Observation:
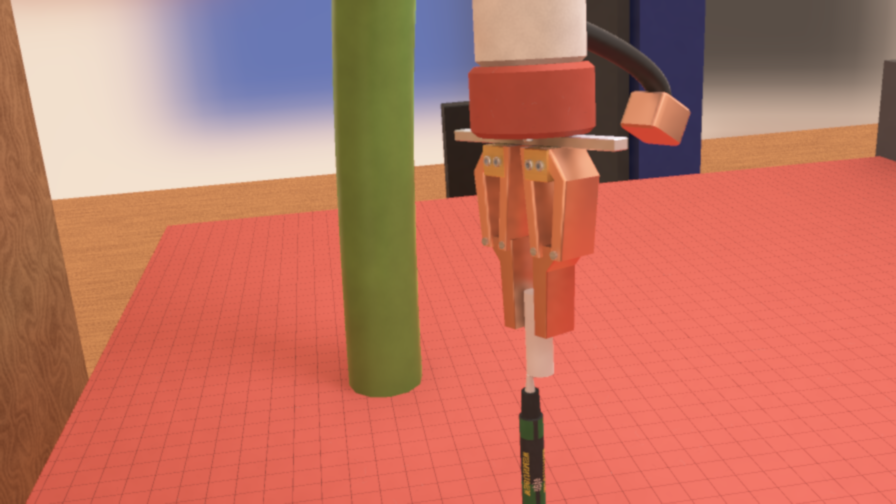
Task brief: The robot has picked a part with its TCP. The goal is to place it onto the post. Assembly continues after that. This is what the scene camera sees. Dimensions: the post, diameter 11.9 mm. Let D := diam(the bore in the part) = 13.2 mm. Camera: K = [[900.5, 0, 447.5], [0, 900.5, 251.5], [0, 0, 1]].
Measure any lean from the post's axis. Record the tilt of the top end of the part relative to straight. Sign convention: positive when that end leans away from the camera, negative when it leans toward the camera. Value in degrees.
6.1°
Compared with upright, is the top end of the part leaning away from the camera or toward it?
away
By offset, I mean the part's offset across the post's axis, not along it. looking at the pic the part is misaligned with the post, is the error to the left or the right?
to the right
